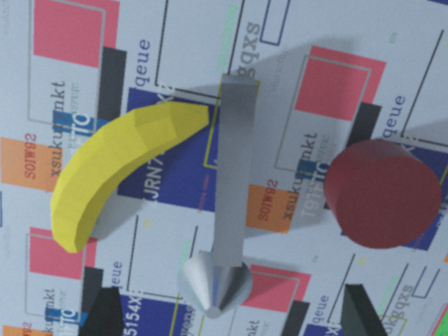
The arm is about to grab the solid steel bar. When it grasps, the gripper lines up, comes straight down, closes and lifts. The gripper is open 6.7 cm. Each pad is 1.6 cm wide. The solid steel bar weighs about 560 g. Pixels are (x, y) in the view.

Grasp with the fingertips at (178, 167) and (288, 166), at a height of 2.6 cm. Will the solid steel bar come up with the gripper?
Yes
